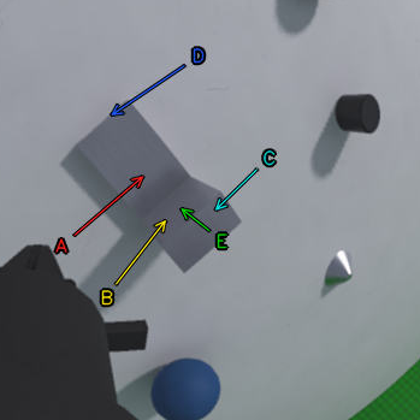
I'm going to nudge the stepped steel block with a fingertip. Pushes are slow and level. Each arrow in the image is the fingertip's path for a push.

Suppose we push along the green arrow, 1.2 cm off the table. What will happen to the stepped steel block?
It slides along with almost no turn.
